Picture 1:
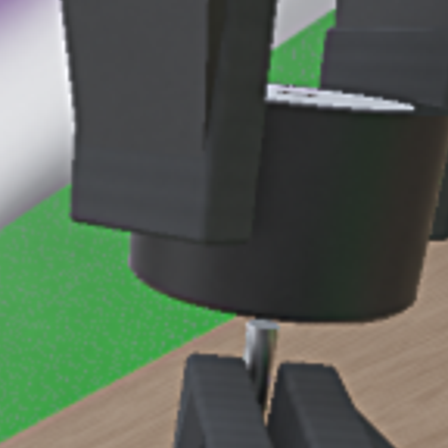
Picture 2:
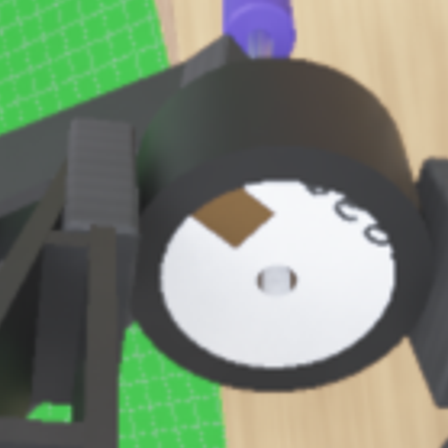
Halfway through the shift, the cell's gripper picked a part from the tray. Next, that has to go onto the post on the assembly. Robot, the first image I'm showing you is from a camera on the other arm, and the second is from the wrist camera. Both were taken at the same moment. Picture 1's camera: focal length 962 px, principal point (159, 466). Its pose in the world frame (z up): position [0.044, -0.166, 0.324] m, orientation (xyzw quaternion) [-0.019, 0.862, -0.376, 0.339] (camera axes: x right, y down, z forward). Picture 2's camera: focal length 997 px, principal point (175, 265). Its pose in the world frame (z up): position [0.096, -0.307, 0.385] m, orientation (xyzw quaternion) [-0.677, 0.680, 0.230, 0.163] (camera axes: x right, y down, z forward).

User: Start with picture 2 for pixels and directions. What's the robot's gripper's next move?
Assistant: It's lined up and straight, so slide it straight on.
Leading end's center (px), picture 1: (269, 283)
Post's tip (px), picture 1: (263, 324)
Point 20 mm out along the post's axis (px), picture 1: (290, 140)
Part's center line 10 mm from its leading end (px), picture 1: (283, 191)
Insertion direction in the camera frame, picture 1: [-0.10, 0.90, 0.42]
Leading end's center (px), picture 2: (269, 178)
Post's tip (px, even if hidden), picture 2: (267, 158)
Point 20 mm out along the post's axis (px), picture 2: (274, 254)
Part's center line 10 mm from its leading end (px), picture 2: (273, 226)
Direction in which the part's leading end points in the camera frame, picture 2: [0.04, -0.60, 0.80]
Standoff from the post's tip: 4.8 mm
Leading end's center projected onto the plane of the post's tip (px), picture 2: (268, 157)
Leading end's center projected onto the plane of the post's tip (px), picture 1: (263, 324)
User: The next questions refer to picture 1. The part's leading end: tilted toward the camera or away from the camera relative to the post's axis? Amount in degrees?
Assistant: 0°
